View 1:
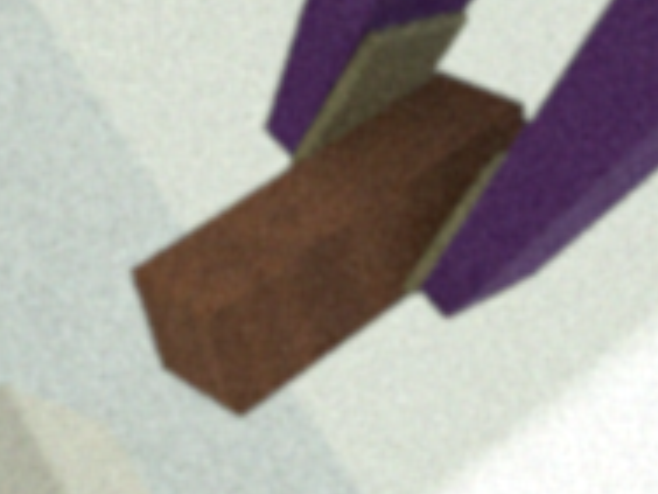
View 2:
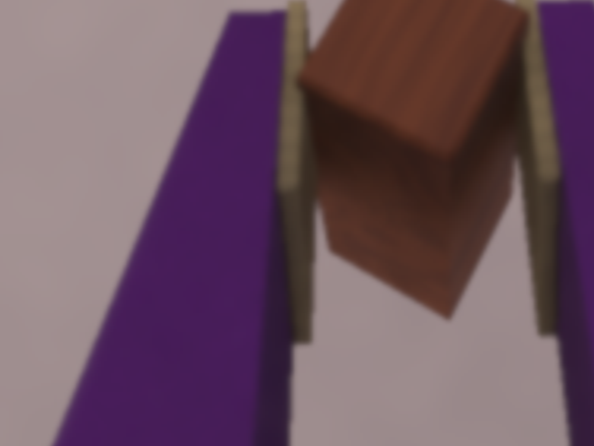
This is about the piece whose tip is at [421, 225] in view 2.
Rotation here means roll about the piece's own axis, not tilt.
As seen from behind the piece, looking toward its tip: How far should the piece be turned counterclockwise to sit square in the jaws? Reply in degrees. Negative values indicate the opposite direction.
31
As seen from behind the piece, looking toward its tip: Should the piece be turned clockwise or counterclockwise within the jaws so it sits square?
counterclockwise
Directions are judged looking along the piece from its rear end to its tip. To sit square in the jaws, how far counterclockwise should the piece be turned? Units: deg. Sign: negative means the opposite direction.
31
